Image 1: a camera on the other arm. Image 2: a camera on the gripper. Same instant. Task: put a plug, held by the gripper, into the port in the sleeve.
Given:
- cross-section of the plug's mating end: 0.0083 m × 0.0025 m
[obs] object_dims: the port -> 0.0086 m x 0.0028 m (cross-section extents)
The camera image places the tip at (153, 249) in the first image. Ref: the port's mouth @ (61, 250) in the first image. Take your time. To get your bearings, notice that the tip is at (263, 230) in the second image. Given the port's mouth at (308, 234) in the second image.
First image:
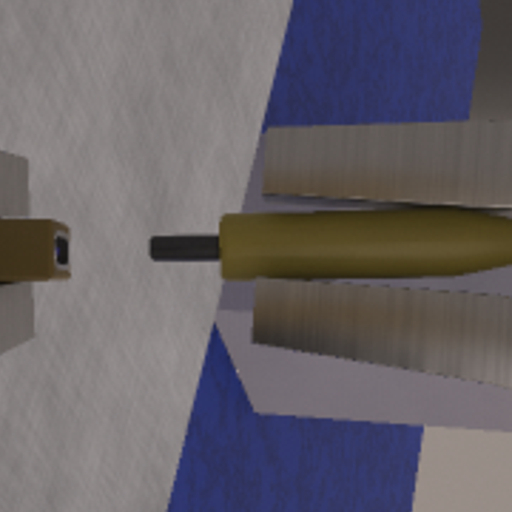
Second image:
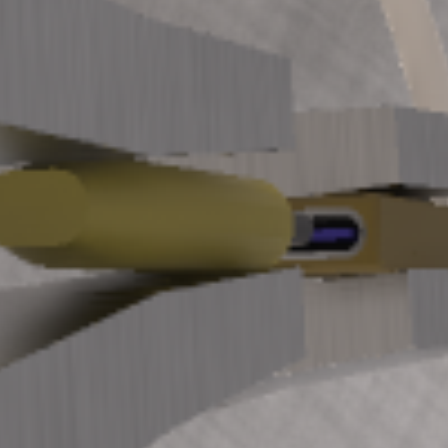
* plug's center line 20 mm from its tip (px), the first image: (351, 245)
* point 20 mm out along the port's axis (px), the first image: (257, 246)
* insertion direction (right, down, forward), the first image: [-0.99, 0.02, 0.14]
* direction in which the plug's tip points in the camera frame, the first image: [-0.99, 0.02, 0.14]
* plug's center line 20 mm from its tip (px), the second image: (147, 219)
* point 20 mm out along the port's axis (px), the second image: (203, 224)
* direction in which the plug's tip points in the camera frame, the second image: [0.35, 0.04, 0.94]
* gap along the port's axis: 9.4 mm
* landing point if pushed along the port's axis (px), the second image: (309, 235)
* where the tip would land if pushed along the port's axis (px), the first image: (62, 251)
